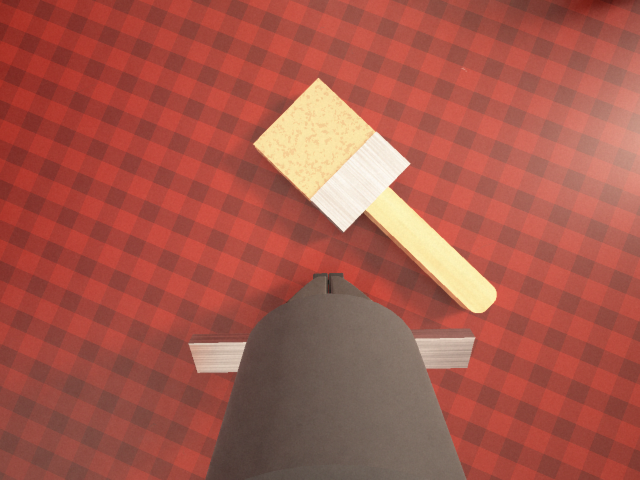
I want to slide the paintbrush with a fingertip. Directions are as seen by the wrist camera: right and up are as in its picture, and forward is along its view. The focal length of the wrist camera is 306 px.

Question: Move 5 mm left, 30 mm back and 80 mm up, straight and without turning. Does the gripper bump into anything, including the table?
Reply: No
